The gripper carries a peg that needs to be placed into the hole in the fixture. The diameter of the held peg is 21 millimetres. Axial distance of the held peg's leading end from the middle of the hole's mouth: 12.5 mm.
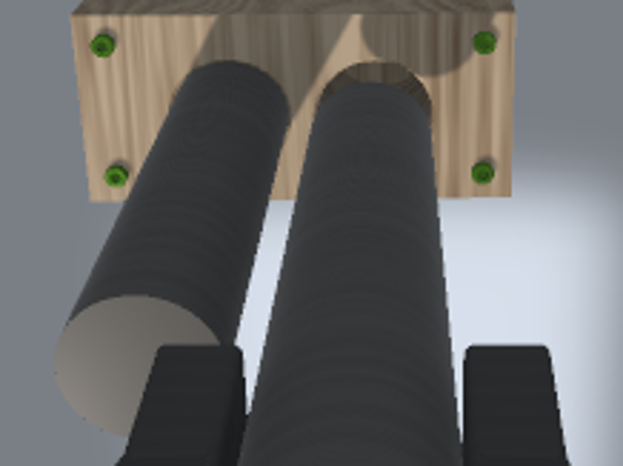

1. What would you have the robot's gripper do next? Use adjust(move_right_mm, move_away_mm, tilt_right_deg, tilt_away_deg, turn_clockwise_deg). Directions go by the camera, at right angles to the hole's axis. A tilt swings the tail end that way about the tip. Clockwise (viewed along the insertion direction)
adjust(0.5, 1.4, 0, 7, 0)
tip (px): x=370, y=140
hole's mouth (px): x=375, y=115
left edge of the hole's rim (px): x=317, y=111
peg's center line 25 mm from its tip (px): x=367, y=201
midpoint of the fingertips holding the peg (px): x=355, y=419
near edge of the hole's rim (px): x=379, y=62
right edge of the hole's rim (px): x=432, y=119
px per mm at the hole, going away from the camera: 4.9
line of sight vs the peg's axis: 21.1°
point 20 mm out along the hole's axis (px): x=371, y=169
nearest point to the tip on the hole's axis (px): x=372, y=148
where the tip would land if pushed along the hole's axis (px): x=373, y=108
